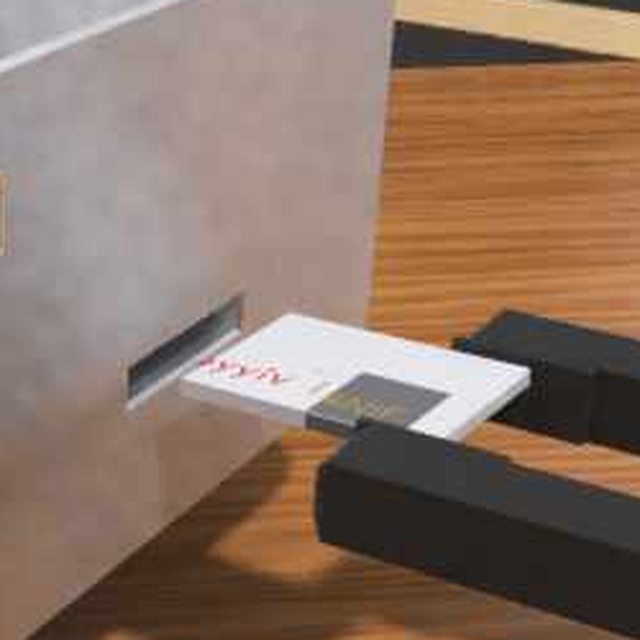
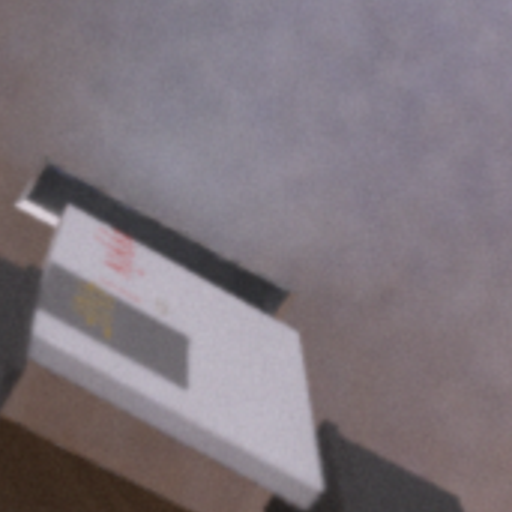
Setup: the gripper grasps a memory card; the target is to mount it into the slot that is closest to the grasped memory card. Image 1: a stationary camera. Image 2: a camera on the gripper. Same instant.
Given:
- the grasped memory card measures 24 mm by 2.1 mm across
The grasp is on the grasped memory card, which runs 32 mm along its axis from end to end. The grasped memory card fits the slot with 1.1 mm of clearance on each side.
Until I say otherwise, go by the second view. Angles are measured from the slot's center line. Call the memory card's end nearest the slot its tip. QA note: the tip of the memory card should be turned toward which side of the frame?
Left
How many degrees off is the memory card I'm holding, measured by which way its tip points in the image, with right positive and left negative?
2°
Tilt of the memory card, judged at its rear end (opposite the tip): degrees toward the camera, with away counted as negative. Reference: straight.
4°
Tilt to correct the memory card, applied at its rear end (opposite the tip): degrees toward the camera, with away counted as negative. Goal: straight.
-4°
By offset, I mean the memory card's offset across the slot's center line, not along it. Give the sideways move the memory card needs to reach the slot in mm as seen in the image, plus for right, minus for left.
-2 mm
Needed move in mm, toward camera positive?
1 mm
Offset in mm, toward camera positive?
-1 mm
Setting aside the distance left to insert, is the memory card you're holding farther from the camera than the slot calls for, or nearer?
Farther
